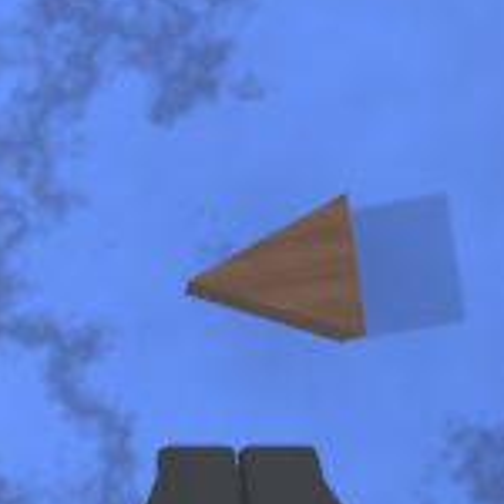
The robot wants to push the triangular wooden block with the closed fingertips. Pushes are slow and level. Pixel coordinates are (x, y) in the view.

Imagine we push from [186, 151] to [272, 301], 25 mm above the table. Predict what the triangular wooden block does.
It slides, and turns counterclockwise by about 65° (seen from above).
